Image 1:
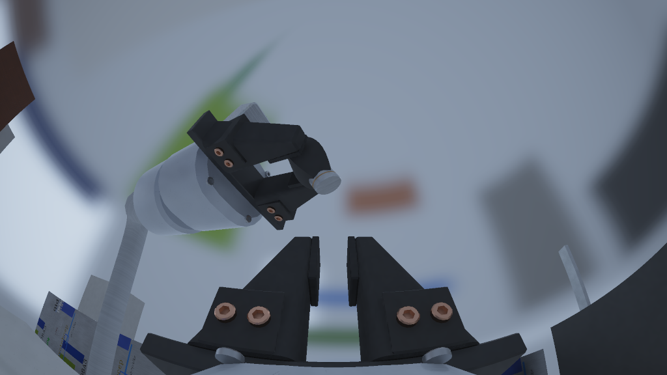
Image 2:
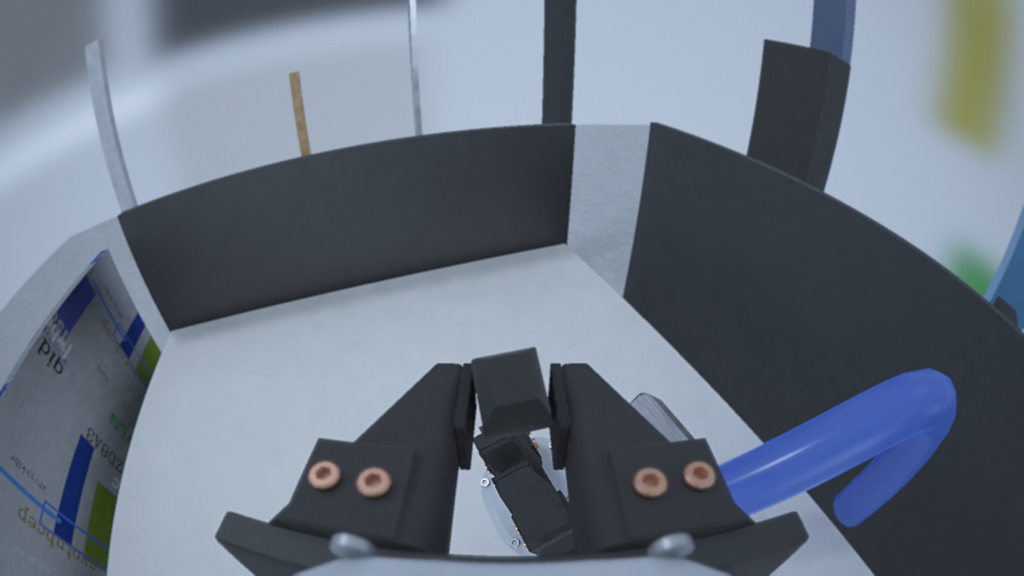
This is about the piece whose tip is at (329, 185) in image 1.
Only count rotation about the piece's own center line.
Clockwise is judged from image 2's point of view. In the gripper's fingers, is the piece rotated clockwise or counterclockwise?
Counterclockwise
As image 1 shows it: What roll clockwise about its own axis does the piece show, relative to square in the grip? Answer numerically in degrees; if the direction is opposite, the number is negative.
11.5
